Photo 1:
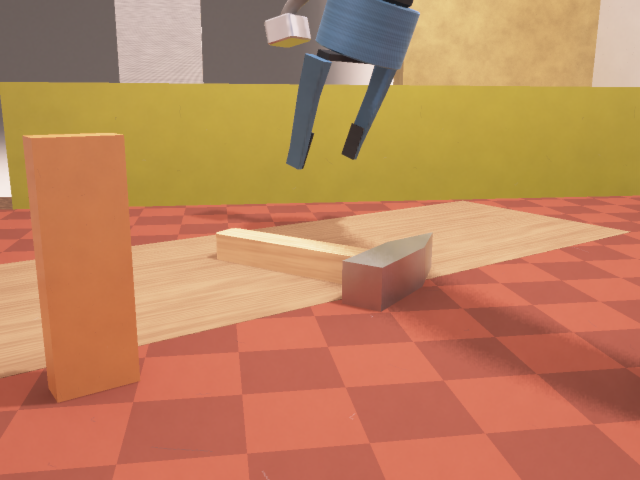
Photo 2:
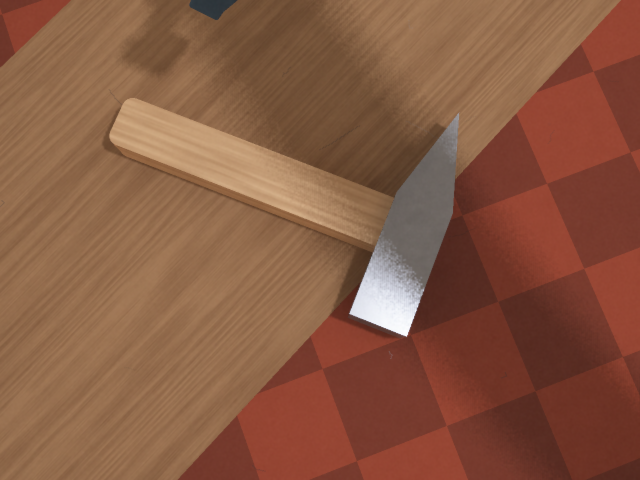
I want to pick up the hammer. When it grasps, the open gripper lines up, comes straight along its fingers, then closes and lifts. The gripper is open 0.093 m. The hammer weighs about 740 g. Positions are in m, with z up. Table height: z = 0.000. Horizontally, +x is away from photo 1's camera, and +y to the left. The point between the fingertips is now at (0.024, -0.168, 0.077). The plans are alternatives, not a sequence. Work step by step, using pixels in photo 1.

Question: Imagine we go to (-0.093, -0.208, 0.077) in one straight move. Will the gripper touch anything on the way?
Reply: Path of the gripper's tip: (323, 161) to (374, 177)
Height above the table: 0.077 m to 0.077 m
Nothing is in the way.
Answer: No.

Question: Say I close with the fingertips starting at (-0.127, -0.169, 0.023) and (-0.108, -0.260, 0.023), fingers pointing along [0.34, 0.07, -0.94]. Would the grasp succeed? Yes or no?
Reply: Open fingertips: (325, 255) and (441, 249)
Their height above the table: 0.023 m
Way in: clear.
The fingers overlap it by 0.011 m from their tips.
They meet a corner or a slope.
That's too steep for friction to hold.
Answer: No
